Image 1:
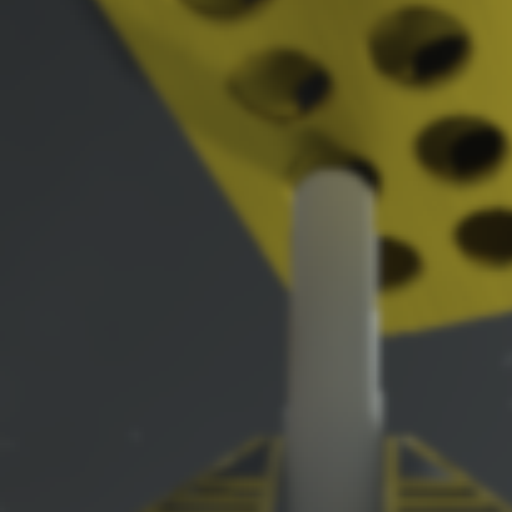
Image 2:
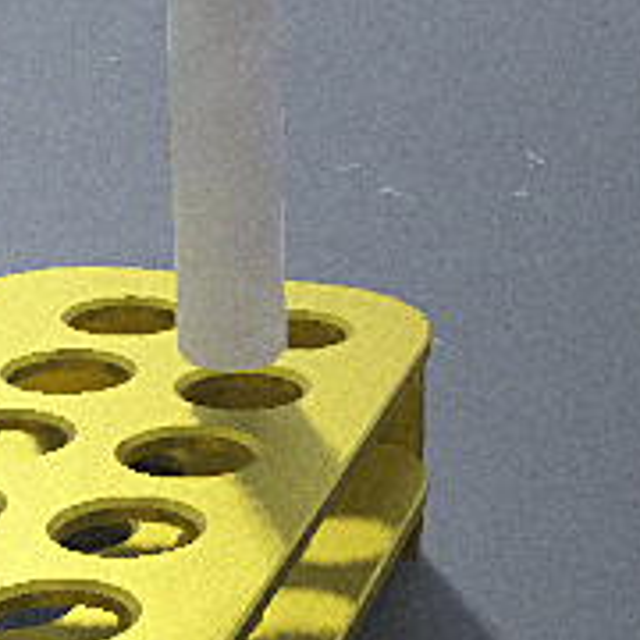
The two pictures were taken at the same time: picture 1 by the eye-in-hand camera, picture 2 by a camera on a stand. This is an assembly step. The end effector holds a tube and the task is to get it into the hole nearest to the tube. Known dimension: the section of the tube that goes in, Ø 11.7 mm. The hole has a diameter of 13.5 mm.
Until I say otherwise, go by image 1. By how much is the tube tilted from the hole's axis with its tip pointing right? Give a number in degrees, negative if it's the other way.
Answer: -1
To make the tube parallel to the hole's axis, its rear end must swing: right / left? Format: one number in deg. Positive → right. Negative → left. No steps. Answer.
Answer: -1
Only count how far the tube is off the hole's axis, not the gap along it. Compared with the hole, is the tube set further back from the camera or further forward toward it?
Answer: Further forward
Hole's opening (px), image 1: [333, 185]
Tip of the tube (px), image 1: [332, 195]
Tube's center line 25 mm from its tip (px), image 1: [333, 330]
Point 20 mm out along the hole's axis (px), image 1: [330, 286]
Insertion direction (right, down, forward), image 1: [0.02, -0.85, 0.53]
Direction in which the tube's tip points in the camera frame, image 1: [0.00, -0.85, 0.53]
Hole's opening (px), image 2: [243, 386]
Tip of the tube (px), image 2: [232, 355]
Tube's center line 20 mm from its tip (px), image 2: [227, 176]
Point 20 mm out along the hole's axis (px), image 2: [242, 211]
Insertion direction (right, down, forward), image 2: [-0.04, 0.96, 0.29]
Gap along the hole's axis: 0.4 cm
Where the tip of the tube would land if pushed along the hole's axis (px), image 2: [232, 391]
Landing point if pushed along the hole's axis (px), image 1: [333, 176]
